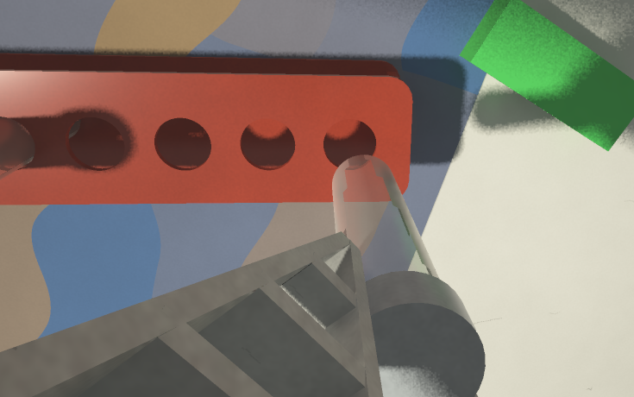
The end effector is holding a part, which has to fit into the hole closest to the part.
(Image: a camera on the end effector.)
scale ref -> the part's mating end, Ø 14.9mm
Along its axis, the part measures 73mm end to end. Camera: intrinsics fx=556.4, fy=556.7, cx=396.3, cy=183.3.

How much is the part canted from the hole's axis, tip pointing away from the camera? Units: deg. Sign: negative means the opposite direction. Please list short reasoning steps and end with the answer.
Tip at [363, 183]
50 mm back along its center line: [387, 280]
If it were straight, that would be at [378, 294]
The difference has a component of 12.5 px nearer to the camera
At about 5.59 px/mm, that's 12.5 / 5.59 = 2.2 mm
Its rear end leans asin(2.2 / 50) = 3° that way, so its tip points further from the camera
Final answer: 3
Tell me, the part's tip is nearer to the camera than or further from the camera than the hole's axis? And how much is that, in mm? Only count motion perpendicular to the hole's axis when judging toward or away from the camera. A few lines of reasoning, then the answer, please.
Tip at [363, 183], hole at [350, 145]
Gap along the axis ≈ 35.1 mm
Pushed straight in, it lands at [357, 143]
Its miss has a component of 0.9 px nearer to the camera
Scale that way ≈ 3.22 px/mm
Offset = 0.9 / 3.22 = 0.3 mm
Final answer: Nearer, 0.3 mm
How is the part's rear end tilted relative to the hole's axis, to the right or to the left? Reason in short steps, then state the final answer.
Tip at [363, 183]
50 mm back along its center line: [387, 280]
If it were straight, that would be at [378, 294]
The difference has a component of 10.6 px to the right
At about 6.42 px/mm, that's 10.6 / 6.42 = 1.7 mm
Its rear end leans asin(1.7 / 50) = 2° that way, so its tip points to the left
Final answer: Right
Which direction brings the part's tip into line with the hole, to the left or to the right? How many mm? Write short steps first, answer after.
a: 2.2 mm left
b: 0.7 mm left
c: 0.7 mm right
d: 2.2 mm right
Tip at [363, 183], hole at [350, 145]
Gap along the axis ≈ 35.1 mm
Pushed straight in, it lands at [357, 143]
Its miss has a component of 7.5 px to the right
Scale that way ≈ 3.35 px/mm
Offset = 7.5 / 3.35 = 2.2 mm
Final answer: a
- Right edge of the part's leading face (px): [390, 180]
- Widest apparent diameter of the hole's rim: 53 px
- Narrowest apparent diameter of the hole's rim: 51 px
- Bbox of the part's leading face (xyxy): [335, 157, 390, 209]
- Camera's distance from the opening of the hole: 16.7 cm
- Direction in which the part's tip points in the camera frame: [-0.13, -0.30, 0.94]
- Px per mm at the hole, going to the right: 3.4
